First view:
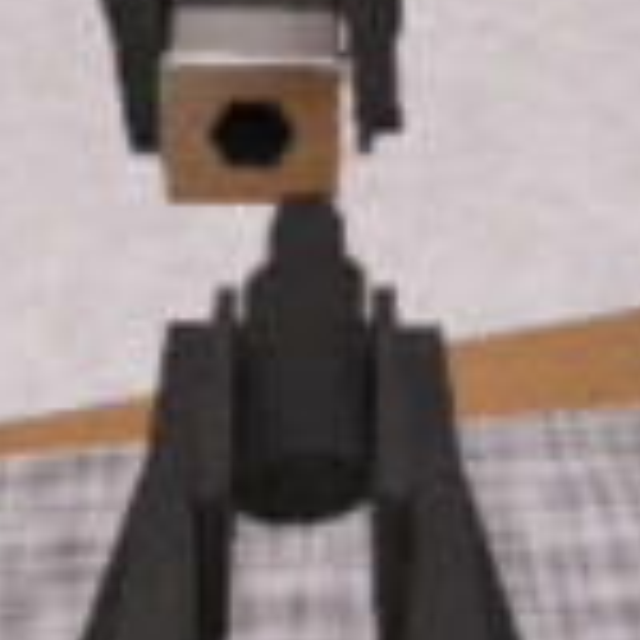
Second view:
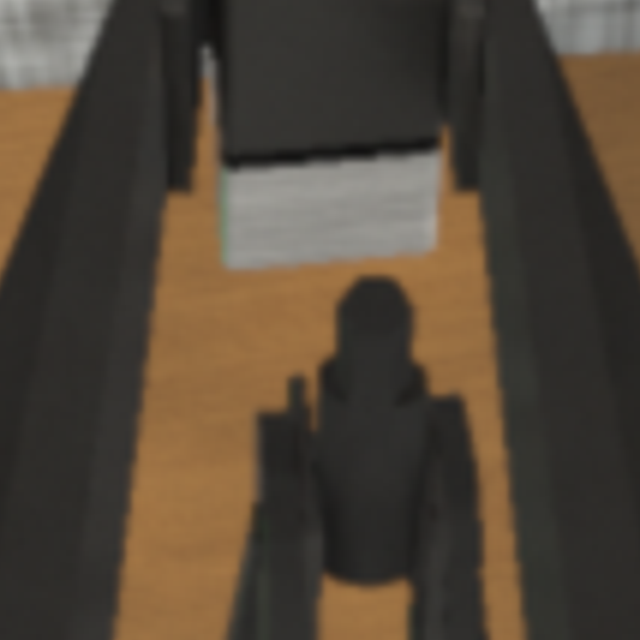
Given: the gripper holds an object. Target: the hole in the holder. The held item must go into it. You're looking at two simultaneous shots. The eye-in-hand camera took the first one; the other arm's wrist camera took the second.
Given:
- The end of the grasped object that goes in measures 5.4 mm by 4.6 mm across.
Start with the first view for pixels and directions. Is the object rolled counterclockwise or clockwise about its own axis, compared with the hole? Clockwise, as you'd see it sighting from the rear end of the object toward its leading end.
Counterclockwise
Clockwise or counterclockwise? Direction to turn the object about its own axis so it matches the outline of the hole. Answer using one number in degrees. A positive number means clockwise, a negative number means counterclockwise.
12
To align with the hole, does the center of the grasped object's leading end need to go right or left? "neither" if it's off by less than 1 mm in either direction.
Left
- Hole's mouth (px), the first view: (252, 135)
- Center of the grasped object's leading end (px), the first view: (306, 221)
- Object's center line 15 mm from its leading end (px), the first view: (304, 347)
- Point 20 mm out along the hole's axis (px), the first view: (241, 281)
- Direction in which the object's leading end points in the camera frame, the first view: [-0.03, -0.42, 0.91]
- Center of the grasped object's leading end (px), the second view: (376, 303)
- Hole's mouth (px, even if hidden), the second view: (319, 186)
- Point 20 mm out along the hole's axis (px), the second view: (315, 390)
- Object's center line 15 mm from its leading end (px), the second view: (369, 444)
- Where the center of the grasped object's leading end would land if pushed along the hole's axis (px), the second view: (381, 178)
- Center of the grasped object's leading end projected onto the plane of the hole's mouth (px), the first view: (307, 139)
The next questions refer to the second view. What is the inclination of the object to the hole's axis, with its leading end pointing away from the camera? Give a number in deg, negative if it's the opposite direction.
0
